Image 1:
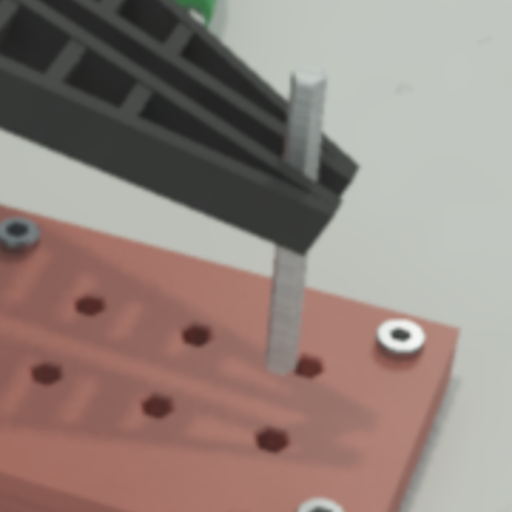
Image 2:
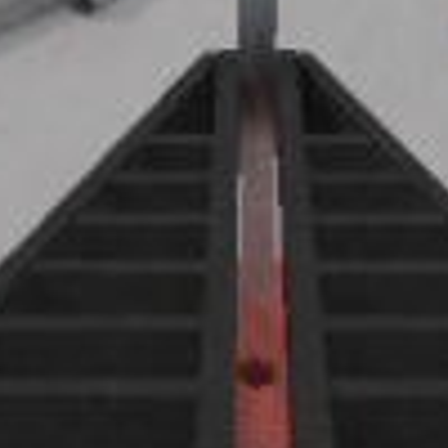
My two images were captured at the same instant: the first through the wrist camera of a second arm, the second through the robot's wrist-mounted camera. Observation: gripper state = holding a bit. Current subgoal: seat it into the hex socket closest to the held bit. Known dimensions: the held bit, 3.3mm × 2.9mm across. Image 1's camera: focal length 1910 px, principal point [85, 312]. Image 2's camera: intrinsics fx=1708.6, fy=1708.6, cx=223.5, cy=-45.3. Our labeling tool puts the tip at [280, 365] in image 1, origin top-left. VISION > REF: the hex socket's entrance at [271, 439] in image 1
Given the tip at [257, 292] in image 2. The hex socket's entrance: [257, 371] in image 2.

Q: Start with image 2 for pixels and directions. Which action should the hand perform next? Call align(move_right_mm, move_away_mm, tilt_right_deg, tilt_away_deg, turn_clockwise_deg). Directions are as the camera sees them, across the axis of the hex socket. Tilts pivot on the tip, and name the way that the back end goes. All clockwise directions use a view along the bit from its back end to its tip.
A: align(0.0, 0.0, 0, 0, 0)
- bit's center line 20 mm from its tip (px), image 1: [295, 208]
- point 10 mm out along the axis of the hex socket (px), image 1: [279, 368]
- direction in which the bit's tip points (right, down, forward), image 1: [-0.01, 0.75, 0.66]
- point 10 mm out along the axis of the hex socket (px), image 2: [257, 296]
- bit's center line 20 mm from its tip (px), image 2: [257, 122]
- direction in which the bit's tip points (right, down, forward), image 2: [0.01, 0.79, 0.61]
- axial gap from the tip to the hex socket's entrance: 10.4 mm
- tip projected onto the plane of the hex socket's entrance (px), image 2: [257, 371]
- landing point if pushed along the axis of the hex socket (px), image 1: [271, 439]
